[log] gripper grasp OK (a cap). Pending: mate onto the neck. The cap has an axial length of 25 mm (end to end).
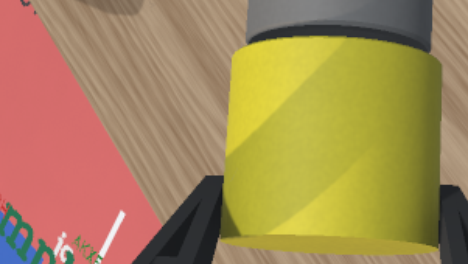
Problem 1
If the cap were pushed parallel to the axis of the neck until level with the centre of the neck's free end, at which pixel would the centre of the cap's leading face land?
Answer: (338, 49)
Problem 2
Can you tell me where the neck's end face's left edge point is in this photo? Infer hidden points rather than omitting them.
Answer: (249, 45)
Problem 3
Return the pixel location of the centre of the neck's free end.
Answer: (338, 49)
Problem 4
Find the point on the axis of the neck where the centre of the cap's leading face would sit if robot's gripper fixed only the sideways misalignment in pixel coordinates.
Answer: (337, 62)
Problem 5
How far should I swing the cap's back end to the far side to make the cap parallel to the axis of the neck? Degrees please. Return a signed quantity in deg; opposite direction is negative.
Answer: 0
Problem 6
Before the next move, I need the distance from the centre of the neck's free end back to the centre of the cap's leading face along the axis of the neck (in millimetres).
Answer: 1.9
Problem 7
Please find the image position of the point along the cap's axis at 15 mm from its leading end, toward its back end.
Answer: (332, 169)
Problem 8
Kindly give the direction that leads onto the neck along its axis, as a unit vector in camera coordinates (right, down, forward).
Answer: [0.04, -0.97, 0.24]
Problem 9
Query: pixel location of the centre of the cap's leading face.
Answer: (337, 62)
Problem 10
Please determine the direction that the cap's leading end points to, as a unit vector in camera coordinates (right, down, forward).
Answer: [0.04, -0.97, 0.24]
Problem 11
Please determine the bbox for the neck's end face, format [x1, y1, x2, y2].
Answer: [249, 24, 427, 70]
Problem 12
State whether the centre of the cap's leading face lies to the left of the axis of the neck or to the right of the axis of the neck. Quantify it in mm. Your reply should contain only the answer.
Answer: 0.0 mm
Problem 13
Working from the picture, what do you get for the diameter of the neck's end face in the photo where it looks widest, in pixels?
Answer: 178
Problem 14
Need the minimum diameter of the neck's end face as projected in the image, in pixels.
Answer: 45
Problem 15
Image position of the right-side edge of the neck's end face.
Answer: (427, 53)
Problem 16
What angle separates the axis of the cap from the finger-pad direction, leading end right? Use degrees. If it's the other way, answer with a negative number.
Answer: 0
